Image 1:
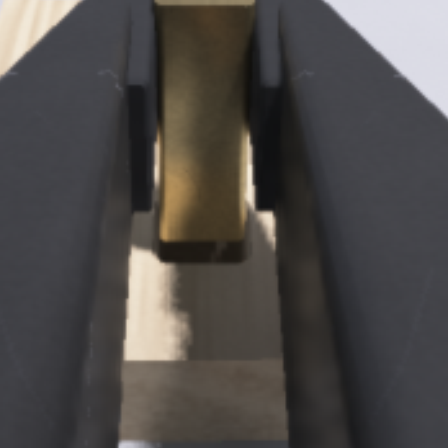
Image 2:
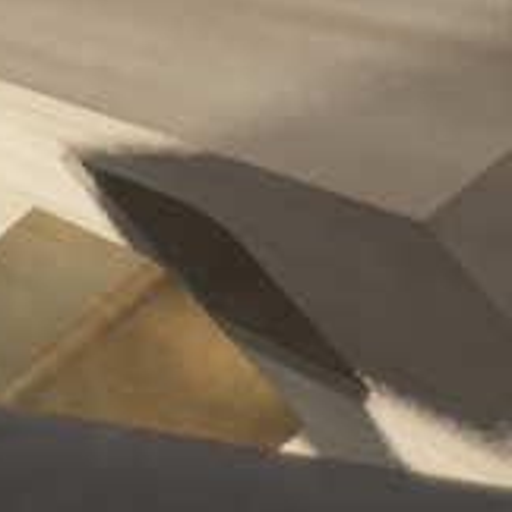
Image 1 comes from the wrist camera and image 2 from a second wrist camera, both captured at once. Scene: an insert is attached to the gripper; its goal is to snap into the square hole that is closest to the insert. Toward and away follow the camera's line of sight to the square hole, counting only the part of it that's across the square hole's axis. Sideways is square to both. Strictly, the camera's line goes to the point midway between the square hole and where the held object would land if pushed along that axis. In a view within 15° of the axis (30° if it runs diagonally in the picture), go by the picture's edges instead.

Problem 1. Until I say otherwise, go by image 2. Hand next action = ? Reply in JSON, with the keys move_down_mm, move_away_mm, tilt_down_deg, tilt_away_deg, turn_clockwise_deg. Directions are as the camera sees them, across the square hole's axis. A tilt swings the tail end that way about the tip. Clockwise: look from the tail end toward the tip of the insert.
{"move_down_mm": 0.2, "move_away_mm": -0.3, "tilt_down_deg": 0, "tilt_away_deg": 0, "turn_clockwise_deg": 0}
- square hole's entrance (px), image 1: [202, 227]
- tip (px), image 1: [202, 211]
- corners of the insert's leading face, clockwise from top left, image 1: [162, 183], [242, 183], [244, 240], [159, 241]
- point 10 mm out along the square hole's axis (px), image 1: [202, 171]
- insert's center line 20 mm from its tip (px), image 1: [203, 90]
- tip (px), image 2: [161, 310]
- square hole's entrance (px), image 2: [209, 274]
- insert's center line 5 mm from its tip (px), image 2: [80, 380]
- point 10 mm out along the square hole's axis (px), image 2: [46, 414]
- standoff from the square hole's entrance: 2.7 mm
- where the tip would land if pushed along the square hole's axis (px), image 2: [205, 273]
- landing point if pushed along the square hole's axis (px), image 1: [202, 226]
